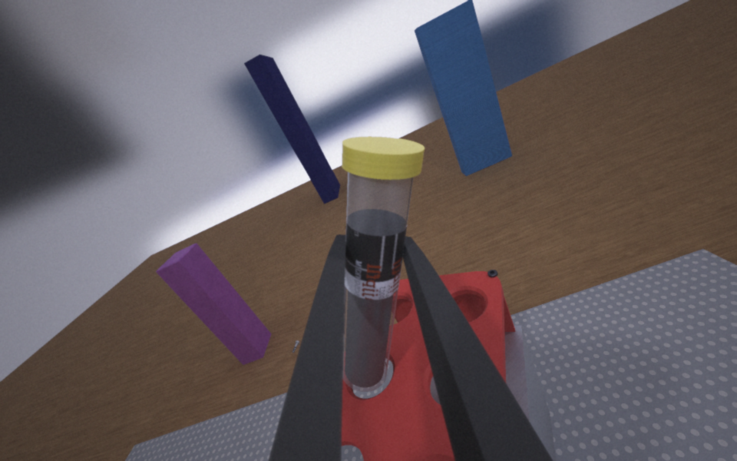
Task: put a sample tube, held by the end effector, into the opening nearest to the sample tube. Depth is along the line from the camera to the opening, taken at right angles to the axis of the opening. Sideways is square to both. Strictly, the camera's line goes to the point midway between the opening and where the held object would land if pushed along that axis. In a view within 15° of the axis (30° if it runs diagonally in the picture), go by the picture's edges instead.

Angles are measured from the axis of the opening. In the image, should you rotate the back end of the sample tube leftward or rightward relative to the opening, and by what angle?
Leftward, 24°
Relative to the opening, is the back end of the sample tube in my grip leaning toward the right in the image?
Yes
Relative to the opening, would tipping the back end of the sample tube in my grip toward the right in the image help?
No
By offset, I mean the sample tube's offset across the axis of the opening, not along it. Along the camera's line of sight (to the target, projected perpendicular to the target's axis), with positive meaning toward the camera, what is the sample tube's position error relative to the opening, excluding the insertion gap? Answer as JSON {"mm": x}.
{"mm": 2.2}
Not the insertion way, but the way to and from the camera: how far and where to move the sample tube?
2.2 mm farther from the camera
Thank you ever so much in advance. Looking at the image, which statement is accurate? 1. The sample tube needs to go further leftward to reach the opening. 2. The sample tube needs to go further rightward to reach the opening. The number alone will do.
2
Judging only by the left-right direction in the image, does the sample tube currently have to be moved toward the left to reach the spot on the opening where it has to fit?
No
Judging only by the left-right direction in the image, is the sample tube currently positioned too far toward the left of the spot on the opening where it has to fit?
Yes
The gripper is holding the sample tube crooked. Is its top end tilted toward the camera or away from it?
toward
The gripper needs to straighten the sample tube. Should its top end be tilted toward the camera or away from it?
away
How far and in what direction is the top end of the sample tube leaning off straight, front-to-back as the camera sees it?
15° toward the camera
